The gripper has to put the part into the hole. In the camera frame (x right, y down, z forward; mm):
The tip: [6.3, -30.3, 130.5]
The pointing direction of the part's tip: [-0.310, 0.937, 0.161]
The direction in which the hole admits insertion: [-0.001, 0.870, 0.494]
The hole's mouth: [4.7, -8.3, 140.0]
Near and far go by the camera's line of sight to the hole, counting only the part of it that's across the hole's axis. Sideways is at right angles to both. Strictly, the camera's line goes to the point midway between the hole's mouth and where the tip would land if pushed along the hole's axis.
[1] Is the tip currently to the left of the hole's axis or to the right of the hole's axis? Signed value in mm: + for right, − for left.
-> +1.5
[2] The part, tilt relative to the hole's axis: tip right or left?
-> Left
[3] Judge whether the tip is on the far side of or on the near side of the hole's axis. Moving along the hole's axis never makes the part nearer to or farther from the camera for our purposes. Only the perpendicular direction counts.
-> Far side
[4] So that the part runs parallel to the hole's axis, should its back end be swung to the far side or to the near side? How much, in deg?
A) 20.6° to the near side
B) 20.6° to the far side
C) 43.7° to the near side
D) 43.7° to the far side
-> A
